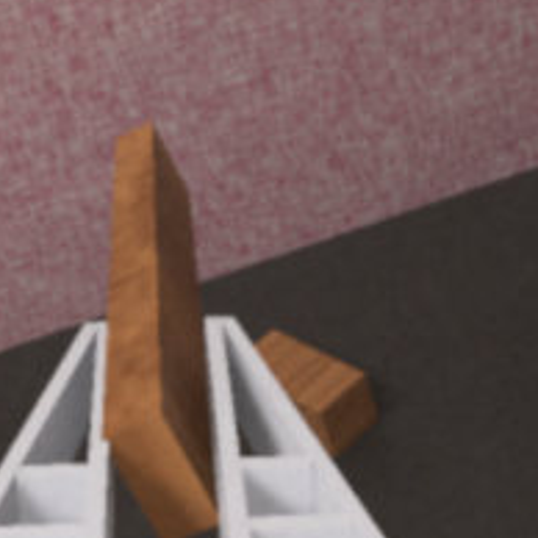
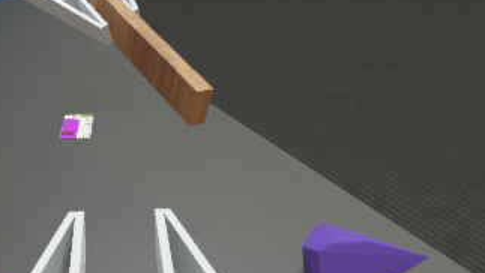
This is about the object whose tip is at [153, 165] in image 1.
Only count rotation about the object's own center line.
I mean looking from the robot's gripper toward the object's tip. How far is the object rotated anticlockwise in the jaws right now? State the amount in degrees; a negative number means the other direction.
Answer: 24.4
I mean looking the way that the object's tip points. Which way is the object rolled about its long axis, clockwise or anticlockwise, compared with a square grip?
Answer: anticlockwise
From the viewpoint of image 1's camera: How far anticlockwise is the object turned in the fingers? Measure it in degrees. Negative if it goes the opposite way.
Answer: 24.4
